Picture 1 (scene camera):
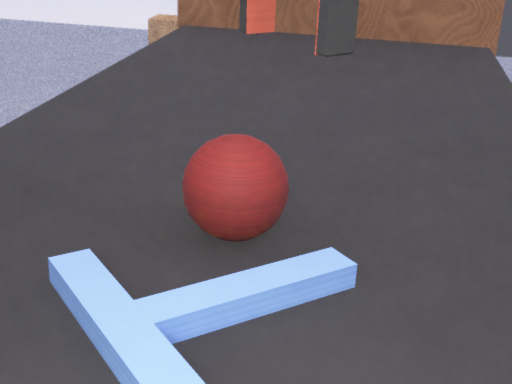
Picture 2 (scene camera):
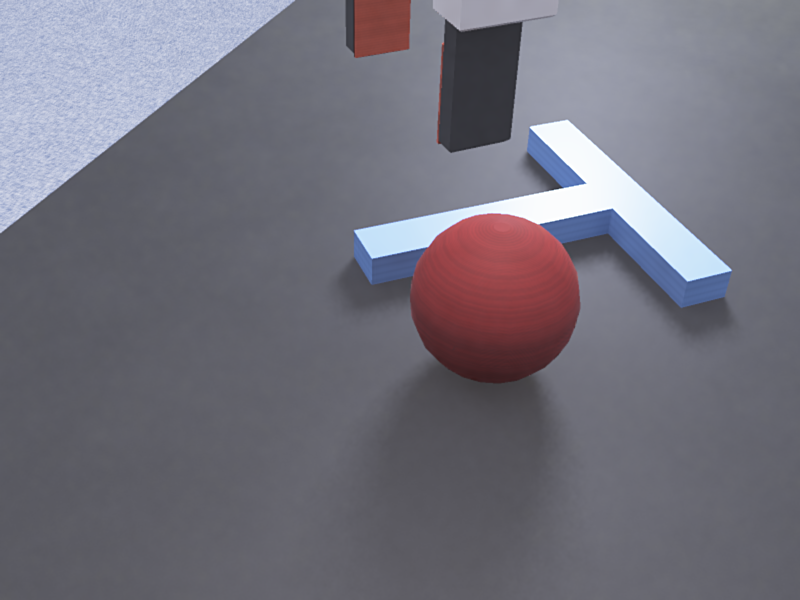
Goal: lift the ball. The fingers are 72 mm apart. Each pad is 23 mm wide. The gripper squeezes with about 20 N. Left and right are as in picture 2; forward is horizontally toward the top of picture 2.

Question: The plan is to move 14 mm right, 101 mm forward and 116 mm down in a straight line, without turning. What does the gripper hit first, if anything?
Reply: The ball
